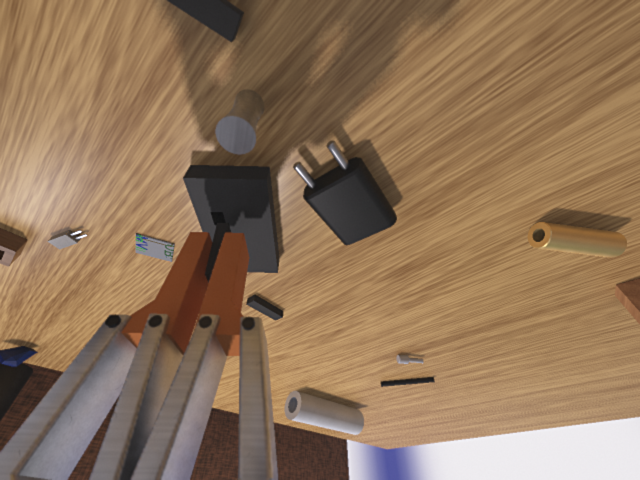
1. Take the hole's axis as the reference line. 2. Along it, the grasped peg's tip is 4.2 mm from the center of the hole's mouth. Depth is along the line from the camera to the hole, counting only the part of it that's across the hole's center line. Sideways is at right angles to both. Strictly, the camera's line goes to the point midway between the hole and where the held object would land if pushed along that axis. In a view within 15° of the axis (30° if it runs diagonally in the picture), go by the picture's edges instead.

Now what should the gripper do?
Swing the grasped peg's tail end 4.5° left, pivoting on its tip. Move the grasped peg 5 mm left and 2 mm closer to the camera. Then push it straight in.

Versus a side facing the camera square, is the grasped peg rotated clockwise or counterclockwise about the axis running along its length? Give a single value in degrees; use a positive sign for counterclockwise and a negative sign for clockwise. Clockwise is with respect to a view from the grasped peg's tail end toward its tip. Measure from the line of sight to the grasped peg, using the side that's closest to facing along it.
19.7
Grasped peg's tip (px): x=224, y=228
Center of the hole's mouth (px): x=218, y=218
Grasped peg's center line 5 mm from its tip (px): x=223, y=235
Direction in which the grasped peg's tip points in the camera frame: [-0.07, -0.73, 0.68]
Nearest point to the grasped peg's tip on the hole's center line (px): x=216, y=224
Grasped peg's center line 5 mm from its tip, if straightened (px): x=222, y=235
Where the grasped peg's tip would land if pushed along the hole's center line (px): x=226, y=223
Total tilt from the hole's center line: 4.5°
